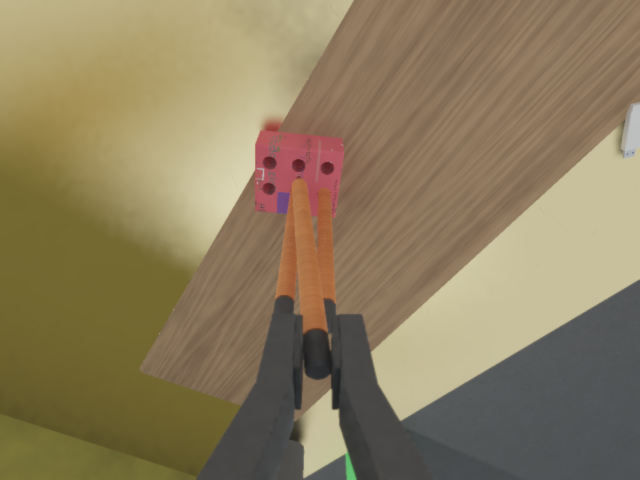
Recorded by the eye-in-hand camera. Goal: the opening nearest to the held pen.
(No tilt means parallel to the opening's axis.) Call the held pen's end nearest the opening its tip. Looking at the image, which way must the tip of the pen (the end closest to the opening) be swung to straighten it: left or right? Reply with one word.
right

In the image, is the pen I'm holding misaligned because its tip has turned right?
No

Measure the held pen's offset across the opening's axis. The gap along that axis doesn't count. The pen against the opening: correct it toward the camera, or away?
away

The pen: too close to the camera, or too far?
Too close

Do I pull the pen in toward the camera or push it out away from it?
Push it out away from the camera, 1.5 mm.
